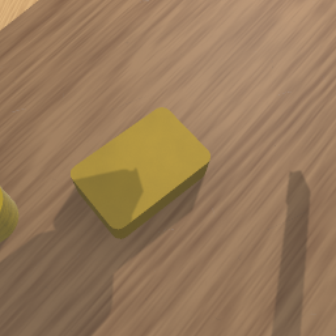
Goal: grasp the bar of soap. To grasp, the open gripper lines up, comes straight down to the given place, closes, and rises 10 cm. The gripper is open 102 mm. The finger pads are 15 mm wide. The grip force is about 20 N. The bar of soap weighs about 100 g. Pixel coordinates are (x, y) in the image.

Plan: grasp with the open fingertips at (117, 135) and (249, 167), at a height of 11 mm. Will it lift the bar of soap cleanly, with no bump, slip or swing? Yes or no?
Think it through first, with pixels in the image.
Way in: clear.
The fingers overlap it by 15 mm from their tips.
They meet a corner or a slope.
That's too steep for friction to hold.
Answer: No
